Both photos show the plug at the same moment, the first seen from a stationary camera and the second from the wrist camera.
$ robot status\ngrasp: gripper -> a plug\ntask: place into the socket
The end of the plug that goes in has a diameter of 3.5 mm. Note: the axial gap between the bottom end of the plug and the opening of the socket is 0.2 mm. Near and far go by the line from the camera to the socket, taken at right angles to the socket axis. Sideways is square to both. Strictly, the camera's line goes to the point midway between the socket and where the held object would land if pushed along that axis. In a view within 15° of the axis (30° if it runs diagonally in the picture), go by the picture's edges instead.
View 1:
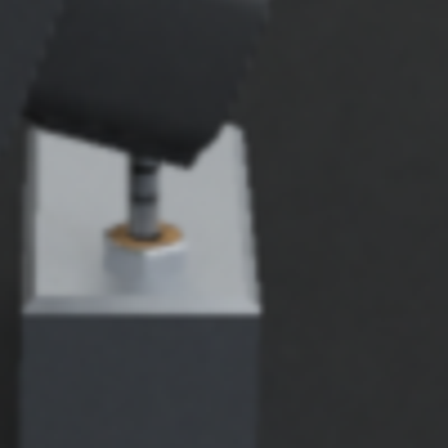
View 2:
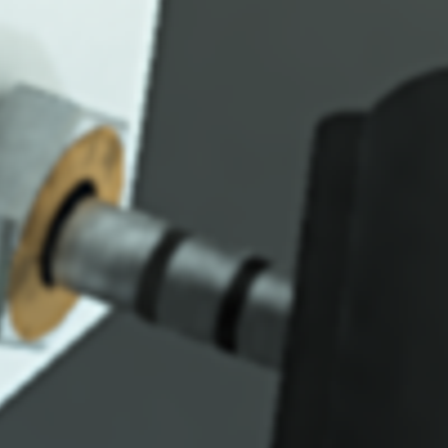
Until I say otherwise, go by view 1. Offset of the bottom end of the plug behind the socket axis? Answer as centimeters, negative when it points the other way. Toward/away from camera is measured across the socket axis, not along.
-0.01
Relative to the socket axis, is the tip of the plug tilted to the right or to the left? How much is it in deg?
0°
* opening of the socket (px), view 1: (145, 234)
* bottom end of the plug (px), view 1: (143, 233)
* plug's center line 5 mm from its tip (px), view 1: (143, 191)
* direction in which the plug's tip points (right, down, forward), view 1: [-0.05, 0.94, 0.33]
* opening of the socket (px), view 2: (68, 232)
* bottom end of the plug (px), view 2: (67, 238)
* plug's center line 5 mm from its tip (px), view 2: (177, 280)
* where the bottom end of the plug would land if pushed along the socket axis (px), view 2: (64, 237)
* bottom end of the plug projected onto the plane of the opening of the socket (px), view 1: (143, 235)
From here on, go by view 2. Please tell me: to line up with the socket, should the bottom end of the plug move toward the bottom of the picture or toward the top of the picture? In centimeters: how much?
0.02 cm up
